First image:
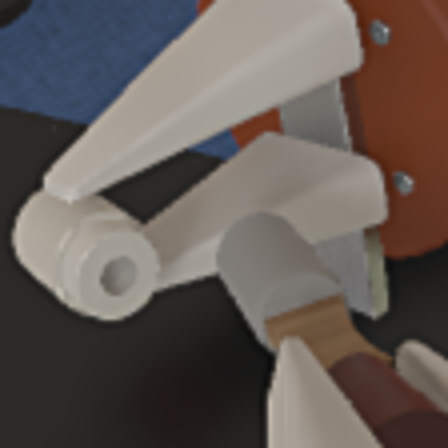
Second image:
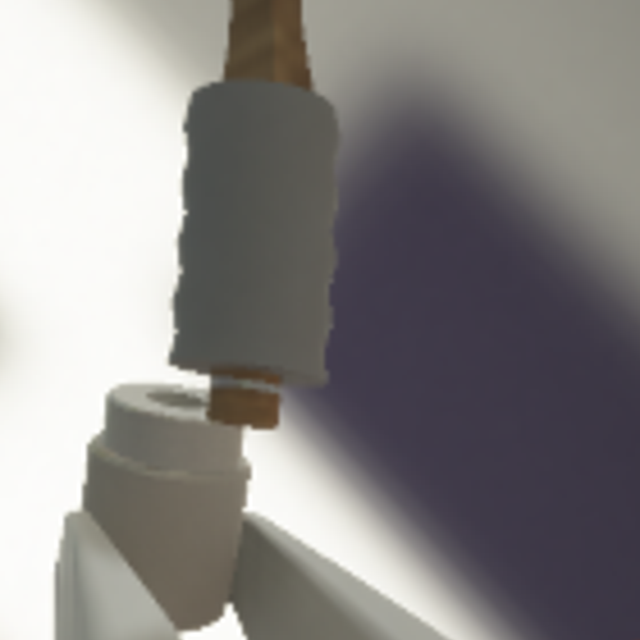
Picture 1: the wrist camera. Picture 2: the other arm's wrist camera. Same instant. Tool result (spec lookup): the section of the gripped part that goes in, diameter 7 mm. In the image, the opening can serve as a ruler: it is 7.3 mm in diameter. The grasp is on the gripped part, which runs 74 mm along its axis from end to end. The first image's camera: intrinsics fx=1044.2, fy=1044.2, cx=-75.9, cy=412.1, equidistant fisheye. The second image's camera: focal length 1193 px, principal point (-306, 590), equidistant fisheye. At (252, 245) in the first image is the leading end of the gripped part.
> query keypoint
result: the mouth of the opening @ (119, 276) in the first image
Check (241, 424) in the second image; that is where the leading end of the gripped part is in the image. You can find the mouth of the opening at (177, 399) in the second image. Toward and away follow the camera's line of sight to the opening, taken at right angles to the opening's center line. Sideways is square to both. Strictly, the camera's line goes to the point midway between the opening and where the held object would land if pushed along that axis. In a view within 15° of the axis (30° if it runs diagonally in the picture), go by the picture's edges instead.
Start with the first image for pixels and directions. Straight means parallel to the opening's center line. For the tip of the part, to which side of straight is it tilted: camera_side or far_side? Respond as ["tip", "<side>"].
["tip", "far_side"]

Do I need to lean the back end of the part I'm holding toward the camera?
No.

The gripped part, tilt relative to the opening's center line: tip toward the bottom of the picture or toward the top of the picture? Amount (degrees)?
10° up

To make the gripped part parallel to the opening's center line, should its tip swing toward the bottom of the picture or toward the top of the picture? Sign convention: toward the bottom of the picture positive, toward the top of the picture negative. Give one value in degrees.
+10

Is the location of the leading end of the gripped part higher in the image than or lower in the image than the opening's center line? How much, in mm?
18 mm higher

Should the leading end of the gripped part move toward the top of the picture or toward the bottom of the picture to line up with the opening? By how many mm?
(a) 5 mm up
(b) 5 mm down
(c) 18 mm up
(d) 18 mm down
d

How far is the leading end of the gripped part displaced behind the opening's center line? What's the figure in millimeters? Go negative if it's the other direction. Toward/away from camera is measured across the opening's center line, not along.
+17

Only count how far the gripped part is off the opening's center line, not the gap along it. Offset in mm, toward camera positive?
-17 mm
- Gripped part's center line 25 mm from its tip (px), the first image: (293, 301)
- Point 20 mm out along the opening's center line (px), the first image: (176, 321)
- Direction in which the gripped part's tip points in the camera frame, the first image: [0.02, -0.49, 0.87]
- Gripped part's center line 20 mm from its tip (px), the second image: (258, 218)
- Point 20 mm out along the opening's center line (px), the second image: (195, 227)
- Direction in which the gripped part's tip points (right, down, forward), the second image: [-0.11, 0.99, 0.12]
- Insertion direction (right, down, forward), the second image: [0.00, 0.91, 0.42]
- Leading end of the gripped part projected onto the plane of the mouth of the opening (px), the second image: (234, 468)
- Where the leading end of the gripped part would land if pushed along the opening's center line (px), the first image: (239, 237)

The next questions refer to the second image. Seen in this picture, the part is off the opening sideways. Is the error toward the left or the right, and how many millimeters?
Toward the right, 7 mm
